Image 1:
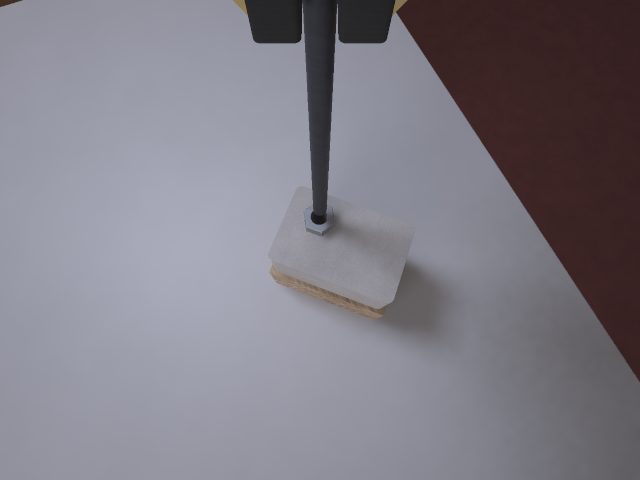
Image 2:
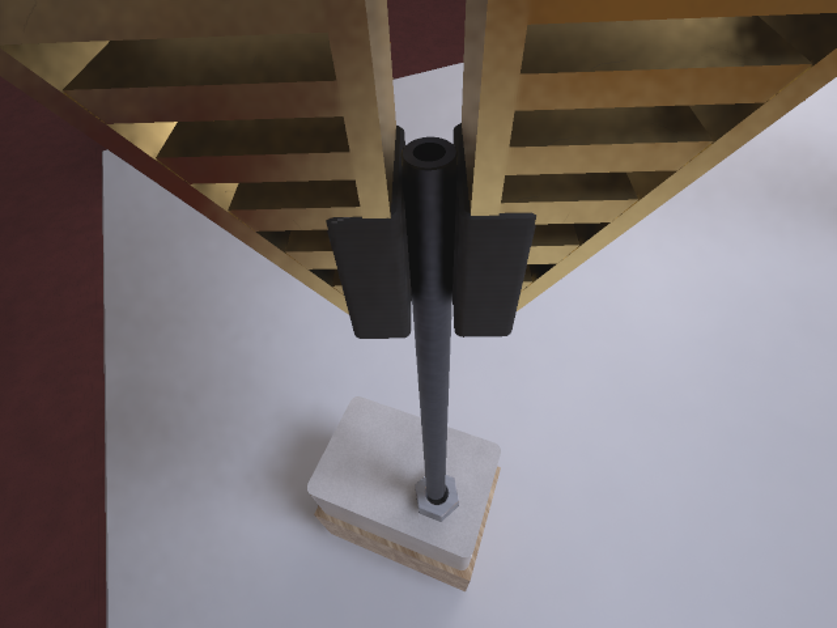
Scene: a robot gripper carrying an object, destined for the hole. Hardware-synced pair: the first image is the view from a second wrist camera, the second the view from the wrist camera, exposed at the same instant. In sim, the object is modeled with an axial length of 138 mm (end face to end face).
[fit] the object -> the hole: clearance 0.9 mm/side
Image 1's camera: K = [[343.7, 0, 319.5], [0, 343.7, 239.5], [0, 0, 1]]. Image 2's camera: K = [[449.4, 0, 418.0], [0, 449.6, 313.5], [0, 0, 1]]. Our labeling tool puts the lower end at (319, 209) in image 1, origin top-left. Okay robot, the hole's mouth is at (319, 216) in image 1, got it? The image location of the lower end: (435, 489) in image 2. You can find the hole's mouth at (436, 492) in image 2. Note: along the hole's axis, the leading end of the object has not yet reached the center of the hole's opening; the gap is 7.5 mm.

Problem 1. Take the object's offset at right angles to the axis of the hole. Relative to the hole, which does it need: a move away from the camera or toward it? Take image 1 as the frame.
toward
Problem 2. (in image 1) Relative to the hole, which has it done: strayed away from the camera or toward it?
away
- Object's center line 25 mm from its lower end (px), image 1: (319, 188)
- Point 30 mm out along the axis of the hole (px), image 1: (319, 192)
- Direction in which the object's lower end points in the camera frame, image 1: [0.00, 0.29, 0.96]
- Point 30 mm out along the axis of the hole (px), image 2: (436, 466)
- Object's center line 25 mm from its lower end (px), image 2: (435, 467)
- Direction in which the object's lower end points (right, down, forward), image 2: [0.04, 0.60, 0.80]
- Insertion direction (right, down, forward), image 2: [0.04, 0.60, 0.80]
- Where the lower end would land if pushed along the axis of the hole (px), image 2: (435, 495)
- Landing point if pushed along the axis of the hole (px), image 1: (319, 214)
